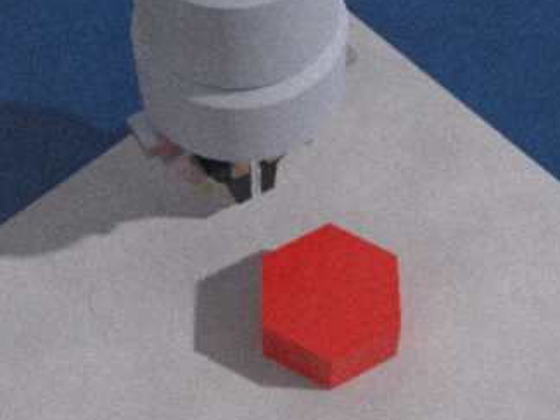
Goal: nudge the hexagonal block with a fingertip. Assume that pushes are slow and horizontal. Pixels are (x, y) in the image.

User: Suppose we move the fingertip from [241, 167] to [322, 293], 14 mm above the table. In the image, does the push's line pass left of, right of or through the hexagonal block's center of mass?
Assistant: Through it

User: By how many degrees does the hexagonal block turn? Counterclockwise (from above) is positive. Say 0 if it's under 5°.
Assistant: 0
